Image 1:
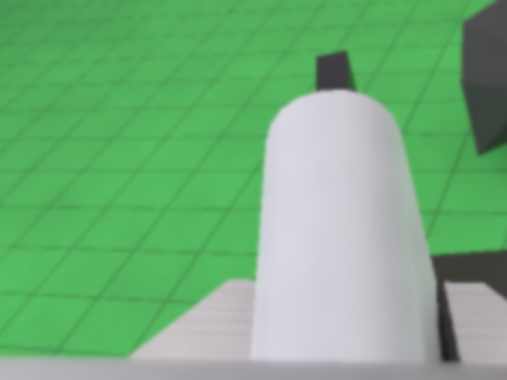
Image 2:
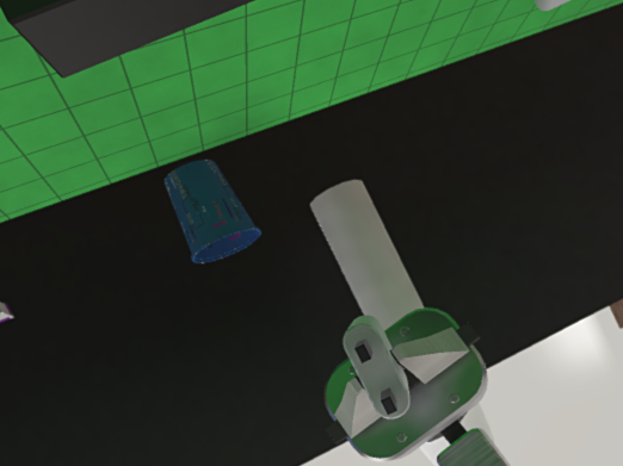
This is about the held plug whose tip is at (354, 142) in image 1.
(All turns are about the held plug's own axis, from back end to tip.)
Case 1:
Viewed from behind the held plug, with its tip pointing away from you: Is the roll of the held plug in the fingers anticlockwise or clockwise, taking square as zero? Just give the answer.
Anticlockwise
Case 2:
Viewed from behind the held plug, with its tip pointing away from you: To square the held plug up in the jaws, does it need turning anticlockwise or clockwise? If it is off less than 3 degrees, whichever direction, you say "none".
Clockwise
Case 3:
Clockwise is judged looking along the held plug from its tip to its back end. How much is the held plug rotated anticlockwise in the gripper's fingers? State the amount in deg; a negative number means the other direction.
-11
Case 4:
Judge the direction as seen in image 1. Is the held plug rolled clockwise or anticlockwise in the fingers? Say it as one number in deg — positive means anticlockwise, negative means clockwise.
11
